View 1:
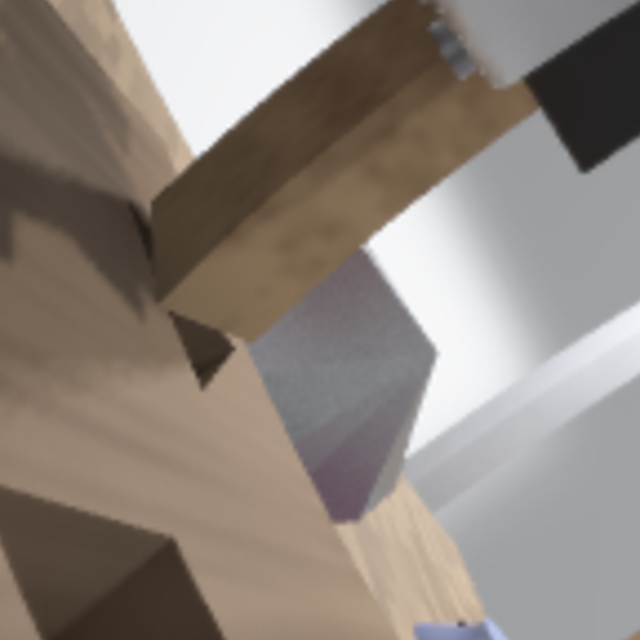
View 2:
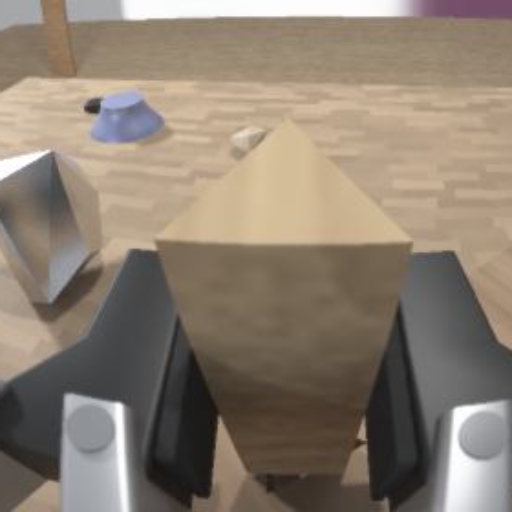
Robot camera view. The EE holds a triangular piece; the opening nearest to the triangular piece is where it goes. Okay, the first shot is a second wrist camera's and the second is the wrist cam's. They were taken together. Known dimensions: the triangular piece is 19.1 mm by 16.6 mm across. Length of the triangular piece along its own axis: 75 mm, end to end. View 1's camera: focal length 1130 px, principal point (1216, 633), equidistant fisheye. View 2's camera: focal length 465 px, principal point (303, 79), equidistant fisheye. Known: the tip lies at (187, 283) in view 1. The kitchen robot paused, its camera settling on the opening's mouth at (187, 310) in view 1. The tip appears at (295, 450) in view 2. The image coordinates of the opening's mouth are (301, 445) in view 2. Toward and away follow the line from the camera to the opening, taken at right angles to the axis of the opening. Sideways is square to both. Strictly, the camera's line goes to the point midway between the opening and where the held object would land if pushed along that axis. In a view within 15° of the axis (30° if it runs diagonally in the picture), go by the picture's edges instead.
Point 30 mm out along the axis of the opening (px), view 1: (437, 138)
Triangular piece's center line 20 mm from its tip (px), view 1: (339, 146)
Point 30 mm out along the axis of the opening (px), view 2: (295, 371)
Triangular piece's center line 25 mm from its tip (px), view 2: (293, 411)
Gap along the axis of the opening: 1.3 mm
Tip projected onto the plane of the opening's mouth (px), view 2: (295, 452)
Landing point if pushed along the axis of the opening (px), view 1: (176, 291)

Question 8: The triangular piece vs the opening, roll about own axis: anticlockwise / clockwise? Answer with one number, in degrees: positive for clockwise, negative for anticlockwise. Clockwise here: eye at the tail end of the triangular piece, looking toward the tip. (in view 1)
30

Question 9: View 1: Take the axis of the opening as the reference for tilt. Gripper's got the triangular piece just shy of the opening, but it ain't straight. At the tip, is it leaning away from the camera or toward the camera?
Away

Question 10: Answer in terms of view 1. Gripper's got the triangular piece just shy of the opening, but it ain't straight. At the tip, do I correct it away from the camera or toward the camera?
Toward

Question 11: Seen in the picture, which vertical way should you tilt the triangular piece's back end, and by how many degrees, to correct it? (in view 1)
Down, 7°

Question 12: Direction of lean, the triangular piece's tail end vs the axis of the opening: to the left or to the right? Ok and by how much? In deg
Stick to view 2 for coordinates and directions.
Right, 1 deg
